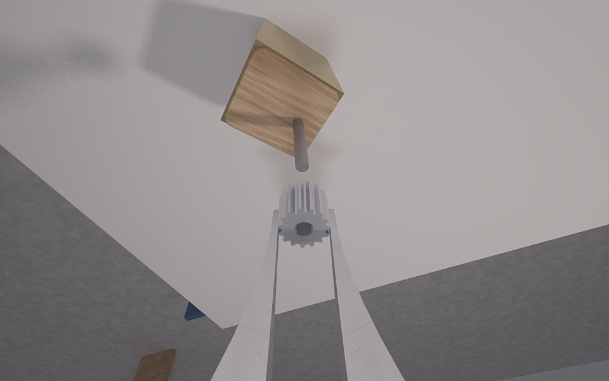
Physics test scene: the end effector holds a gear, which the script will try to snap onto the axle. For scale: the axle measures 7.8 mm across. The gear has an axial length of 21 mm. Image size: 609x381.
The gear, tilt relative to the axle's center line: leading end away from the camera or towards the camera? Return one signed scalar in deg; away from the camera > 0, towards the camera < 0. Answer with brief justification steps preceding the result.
Leading end at (303, 199)
20 mm back along its center line: (303, 228)
If it were straight, that would be at (305, 228)
The difference has a component of 0.1 px towards the camera
At about 1.67 px/mm, that's 0.1 / 1.67 = 0.1 mm
Its tail end leans asin(0.1 / 20) = 0° that way
=> 0
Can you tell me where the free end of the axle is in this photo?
(302, 166)
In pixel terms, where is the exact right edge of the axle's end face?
(309, 165)
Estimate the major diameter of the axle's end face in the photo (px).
14 px
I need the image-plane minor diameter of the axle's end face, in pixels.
12 px
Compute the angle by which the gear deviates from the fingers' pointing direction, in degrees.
8°
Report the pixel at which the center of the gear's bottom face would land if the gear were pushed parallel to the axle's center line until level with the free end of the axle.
(300, 166)
